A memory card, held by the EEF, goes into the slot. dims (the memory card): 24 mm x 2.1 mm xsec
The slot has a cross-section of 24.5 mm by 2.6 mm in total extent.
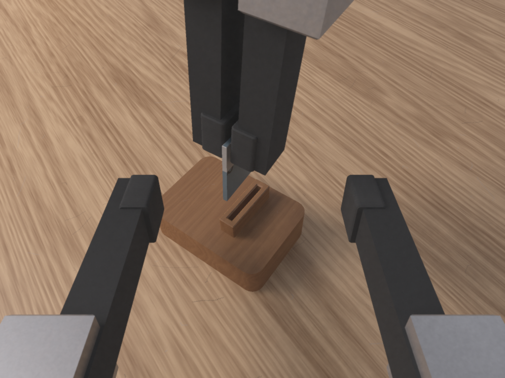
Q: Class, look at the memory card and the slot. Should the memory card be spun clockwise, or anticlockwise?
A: clockwise

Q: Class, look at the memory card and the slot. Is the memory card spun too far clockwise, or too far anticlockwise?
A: anticlockwise

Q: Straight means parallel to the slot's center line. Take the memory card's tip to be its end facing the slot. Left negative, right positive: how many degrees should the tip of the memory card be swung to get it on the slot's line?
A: 4°

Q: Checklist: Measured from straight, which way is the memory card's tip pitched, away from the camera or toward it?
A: The tip is pitched 4° toward the camera.

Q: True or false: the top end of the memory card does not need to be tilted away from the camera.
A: True

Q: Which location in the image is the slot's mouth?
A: (245, 201)

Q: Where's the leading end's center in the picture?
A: (239, 183)

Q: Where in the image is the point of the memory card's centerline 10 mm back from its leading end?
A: (239, 168)

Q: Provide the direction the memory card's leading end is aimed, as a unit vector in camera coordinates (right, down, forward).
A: [-0.04, 0.67, 0.74]

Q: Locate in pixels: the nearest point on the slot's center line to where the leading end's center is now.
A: (244, 183)

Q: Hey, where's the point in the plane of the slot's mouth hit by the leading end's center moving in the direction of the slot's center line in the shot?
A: (240, 201)
